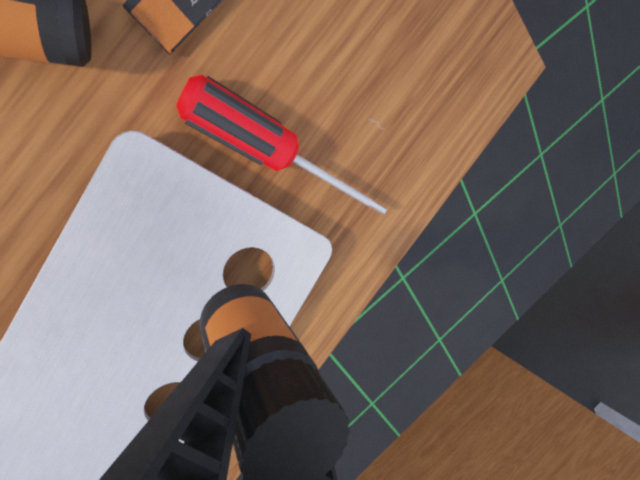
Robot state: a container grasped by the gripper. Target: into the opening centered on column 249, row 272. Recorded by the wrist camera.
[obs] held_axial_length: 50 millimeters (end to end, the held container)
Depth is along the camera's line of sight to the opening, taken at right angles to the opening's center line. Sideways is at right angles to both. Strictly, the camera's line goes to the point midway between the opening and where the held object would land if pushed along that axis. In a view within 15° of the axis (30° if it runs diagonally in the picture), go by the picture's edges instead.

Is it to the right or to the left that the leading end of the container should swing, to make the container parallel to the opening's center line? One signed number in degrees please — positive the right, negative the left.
0
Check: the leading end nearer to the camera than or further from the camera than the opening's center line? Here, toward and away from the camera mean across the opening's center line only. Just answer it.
nearer
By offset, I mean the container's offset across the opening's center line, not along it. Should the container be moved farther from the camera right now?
Yes
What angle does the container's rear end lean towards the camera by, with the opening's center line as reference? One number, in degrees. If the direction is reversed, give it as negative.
0
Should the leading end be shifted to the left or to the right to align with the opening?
right
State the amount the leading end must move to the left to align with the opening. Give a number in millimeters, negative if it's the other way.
-11.0
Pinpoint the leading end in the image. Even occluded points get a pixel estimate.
[236, 315]
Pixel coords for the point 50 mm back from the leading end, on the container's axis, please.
[297, 447]
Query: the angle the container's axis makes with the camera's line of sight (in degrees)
30°
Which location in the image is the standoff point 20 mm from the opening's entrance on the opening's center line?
[262, 291]
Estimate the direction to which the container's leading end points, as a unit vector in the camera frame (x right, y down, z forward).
[-0.40, -0.28, 0.87]
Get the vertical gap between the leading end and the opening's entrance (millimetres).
45.5 mm
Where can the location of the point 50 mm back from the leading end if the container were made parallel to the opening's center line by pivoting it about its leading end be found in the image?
[298, 447]
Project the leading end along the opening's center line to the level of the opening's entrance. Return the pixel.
[212, 263]
